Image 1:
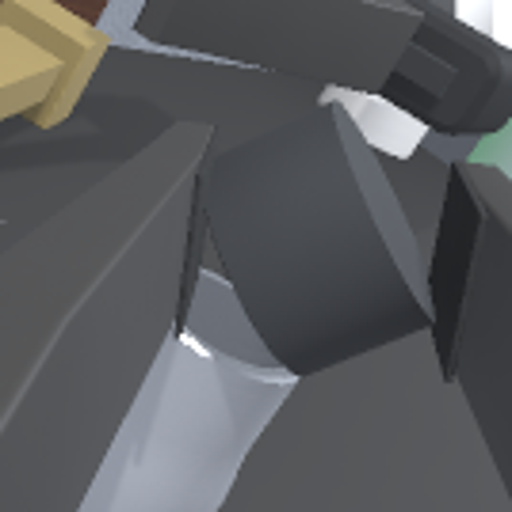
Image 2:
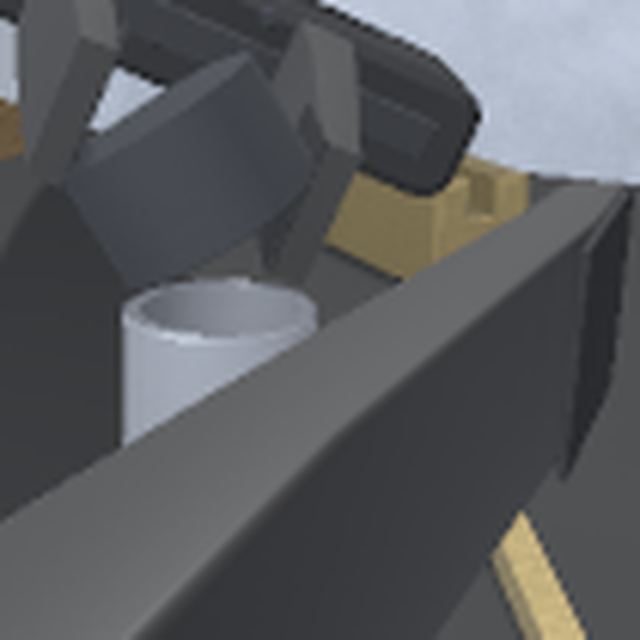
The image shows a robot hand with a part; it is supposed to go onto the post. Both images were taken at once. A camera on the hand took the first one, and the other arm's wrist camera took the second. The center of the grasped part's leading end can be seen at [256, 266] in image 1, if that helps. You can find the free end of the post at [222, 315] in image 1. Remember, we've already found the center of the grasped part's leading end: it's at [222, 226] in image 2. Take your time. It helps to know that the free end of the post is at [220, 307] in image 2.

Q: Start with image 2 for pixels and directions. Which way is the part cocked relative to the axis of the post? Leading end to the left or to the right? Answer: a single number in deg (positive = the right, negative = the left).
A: 31

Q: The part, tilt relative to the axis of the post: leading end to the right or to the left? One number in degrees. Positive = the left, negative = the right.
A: -31

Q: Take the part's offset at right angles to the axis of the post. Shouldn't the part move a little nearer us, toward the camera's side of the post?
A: Yes

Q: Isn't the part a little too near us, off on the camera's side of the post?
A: No

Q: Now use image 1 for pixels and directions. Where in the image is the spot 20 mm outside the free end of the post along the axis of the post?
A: [287, 217]

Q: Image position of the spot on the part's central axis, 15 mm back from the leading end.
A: [345, 228]

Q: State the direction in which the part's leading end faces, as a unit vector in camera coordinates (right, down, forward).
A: [-0.86, 0.41, 0.30]

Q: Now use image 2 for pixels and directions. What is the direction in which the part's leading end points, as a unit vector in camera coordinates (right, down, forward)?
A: [0.44, 0.81, 0.38]

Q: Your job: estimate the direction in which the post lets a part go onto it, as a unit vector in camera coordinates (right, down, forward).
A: [-0.07, 0.95, 0.30]

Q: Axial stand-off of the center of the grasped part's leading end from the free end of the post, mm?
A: 12.1 mm

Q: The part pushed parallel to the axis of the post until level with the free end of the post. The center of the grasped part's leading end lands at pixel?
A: [222, 297]

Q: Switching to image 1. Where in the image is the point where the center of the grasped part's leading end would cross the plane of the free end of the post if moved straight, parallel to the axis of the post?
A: [216, 326]
